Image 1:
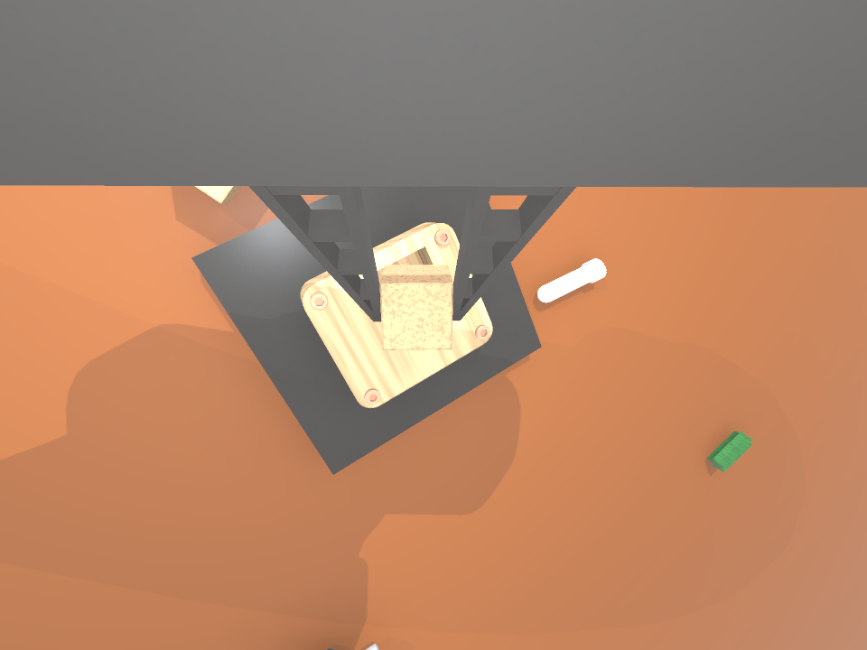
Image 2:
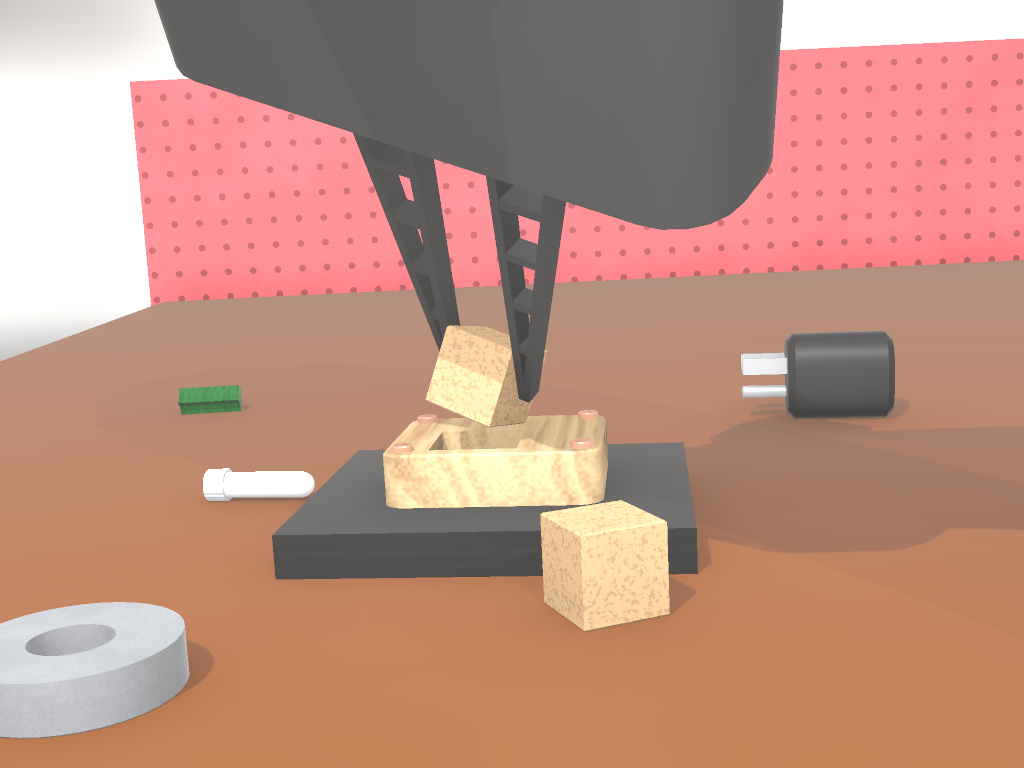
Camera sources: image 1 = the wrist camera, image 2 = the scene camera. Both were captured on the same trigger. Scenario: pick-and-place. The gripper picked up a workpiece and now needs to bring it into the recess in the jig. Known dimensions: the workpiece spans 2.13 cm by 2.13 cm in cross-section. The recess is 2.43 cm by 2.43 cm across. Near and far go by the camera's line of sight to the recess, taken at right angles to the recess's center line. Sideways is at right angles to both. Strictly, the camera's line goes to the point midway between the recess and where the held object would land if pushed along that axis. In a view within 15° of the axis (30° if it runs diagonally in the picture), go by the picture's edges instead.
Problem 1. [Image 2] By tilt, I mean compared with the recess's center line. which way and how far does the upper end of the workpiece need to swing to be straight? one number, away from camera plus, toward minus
+2°
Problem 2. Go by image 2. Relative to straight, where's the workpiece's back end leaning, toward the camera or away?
It's leaning toward the camera.
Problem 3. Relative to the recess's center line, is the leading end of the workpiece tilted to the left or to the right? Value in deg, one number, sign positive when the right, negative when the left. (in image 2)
-19
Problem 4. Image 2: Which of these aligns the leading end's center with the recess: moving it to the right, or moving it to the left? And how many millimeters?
right, 0.2 mm
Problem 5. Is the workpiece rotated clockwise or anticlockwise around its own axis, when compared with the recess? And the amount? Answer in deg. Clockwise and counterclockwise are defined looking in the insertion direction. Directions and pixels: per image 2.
clockwise, 23°
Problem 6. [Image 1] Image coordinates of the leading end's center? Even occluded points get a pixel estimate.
(416, 294)
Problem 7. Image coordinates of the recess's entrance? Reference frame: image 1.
(409, 291)
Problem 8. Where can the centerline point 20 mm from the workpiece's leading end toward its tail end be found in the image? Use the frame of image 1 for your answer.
(416, 315)
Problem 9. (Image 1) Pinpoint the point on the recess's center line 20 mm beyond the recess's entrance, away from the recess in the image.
(428, 301)
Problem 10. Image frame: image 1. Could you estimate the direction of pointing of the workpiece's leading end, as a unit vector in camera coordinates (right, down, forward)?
[-0.05, -0.36, 0.93]
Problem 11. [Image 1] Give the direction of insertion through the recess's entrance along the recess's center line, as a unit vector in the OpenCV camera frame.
[-0.35, -0.21, 0.91]
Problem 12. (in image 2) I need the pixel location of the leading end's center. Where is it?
(475, 412)
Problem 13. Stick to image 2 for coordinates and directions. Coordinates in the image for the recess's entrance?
(478, 439)
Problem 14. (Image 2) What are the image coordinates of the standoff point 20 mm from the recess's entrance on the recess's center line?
(474, 369)
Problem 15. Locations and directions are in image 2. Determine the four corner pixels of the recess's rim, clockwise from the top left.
(442, 432), (525, 429), (516, 448), (428, 450)
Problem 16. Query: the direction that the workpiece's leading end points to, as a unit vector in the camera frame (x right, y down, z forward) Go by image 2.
[-0.29, 0.94, 0.18]
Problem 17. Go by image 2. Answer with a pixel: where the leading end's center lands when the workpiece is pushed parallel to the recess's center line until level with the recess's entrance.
(477, 439)
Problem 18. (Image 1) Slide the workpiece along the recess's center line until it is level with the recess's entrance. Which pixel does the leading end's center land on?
(410, 291)
